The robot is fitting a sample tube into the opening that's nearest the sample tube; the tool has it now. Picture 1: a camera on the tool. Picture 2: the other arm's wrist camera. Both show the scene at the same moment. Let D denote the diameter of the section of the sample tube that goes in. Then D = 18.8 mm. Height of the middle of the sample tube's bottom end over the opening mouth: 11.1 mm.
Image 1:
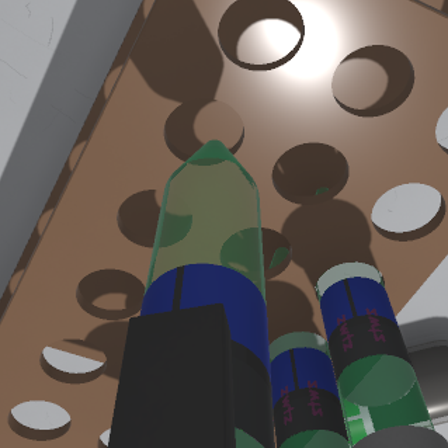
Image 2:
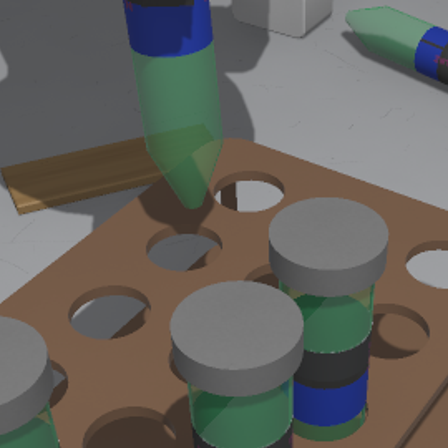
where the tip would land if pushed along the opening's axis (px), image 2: (195, 238)
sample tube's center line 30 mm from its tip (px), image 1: (208, 249)
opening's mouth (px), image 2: (184, 247)

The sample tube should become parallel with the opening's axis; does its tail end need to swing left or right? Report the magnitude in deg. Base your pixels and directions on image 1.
right, 3°

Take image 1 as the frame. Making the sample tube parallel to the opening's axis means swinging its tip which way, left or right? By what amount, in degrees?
left, 3°
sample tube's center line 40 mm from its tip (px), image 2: (173, 51)
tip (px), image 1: (214, 148)
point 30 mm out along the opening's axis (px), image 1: (203, 226)

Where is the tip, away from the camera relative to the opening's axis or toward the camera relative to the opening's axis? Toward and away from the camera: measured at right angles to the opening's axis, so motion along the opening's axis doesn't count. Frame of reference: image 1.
toward

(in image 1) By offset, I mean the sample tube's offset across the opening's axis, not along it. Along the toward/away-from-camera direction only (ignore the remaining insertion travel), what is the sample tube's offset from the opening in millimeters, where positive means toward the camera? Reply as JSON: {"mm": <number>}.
{"mm": 4}
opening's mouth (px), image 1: (204, 132)
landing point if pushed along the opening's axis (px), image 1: (213, 119)

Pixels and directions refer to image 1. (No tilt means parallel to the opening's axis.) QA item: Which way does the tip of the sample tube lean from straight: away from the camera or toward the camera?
The tip leans 4° away from the camera.

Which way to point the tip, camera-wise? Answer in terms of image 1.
Toward the camera.
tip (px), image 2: (192, 203)
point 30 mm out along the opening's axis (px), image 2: (174, 146)
